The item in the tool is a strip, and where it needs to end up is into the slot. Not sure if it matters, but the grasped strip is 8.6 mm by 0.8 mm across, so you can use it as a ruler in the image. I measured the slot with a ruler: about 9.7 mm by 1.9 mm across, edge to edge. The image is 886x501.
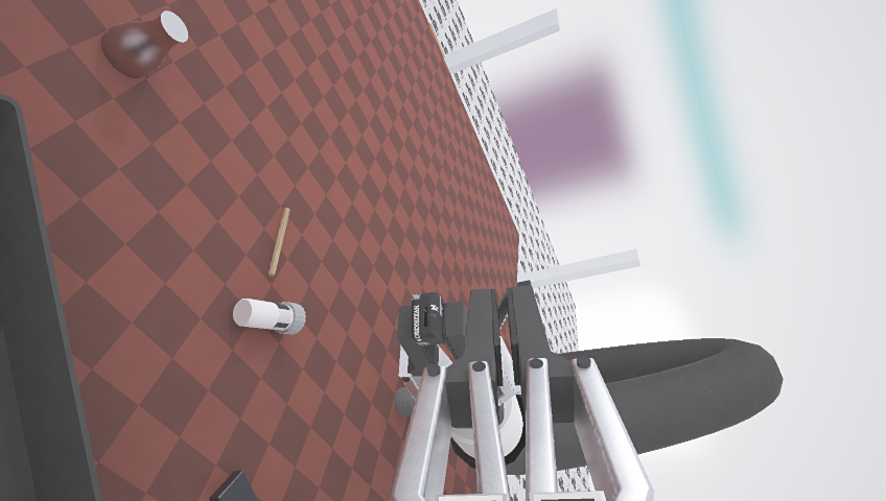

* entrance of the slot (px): [425, 316]
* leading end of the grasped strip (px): [503, 321]
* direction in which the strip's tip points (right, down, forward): [0.12, 0.34, 0.93]
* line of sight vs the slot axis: 24°
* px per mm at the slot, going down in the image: 1.9
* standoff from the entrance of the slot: 0.4 mm
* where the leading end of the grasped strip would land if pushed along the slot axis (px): [503, 322]
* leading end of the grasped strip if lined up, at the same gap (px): [425, 316]
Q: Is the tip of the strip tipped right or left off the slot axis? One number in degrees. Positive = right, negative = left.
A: -10
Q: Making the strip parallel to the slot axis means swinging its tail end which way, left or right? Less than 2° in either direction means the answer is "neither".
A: left
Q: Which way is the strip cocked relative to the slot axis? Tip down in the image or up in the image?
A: up
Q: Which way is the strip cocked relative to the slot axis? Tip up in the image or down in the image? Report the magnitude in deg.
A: 3° up
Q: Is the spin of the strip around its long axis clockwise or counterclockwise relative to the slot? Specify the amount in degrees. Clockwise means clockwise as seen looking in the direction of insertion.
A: 31° clockwise
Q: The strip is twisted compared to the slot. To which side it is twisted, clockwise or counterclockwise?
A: Clockwise
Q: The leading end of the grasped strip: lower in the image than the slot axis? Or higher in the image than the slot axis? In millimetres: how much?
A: 5.7 mm lower
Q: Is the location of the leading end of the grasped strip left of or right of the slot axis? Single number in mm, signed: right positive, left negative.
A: 39.8
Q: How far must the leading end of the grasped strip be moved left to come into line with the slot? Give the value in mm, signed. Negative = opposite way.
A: 39.8
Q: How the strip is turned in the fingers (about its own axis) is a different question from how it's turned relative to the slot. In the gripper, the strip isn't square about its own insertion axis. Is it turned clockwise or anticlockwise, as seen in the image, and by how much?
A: clockwise, 31°
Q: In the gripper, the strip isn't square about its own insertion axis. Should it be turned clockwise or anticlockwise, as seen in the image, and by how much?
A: anticlockwise, 31°
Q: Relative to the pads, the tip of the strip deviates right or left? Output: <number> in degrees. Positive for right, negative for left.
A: -1
